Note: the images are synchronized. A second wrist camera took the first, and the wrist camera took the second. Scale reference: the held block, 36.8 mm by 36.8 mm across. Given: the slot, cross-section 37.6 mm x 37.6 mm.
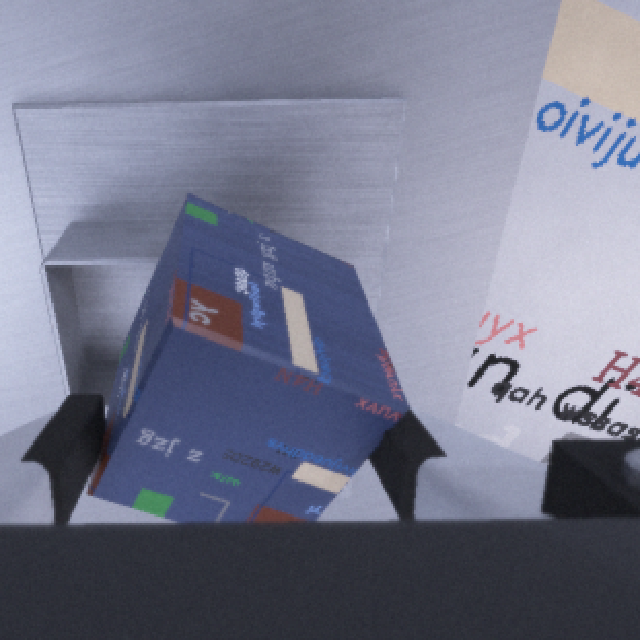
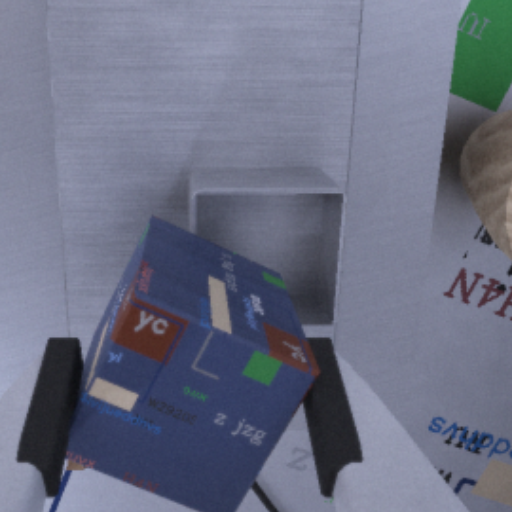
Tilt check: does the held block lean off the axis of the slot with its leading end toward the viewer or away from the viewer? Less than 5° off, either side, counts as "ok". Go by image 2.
ok
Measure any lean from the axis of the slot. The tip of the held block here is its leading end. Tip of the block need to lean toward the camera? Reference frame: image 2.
Yes
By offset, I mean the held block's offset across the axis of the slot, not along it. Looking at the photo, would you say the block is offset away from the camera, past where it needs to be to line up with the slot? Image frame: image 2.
Yes
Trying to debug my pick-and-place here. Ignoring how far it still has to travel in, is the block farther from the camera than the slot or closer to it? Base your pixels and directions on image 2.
Farther
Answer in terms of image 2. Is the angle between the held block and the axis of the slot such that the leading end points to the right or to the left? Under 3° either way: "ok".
ok
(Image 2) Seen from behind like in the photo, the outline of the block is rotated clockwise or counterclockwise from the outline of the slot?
clockwise
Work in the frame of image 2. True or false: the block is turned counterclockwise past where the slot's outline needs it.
False
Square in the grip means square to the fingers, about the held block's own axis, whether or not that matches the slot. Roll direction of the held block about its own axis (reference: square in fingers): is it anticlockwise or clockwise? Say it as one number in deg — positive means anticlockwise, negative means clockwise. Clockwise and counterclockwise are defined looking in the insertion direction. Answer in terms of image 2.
-26
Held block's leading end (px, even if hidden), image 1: (234, 302)
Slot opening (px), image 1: (140, 341)
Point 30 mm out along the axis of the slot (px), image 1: (117, 424)
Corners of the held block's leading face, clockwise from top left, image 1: (190, 196), (347, 266), (269, 388), (130, 336)
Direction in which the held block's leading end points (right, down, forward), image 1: [0.01, -0.58, 0.81]
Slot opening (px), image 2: (267, 262)
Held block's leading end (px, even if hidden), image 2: (185, 302)
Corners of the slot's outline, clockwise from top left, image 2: (196, 194), (343, 193), (332, 325), (195, 327)
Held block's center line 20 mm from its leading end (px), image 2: (185, 340)
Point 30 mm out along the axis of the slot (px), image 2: (290, 319)
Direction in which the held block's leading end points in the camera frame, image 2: [0.00, -0.24, 0.97]
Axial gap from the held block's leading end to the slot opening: 1.6 mm
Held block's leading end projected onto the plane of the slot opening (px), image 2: (185, 299)
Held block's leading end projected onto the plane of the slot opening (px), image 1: (234, 299)
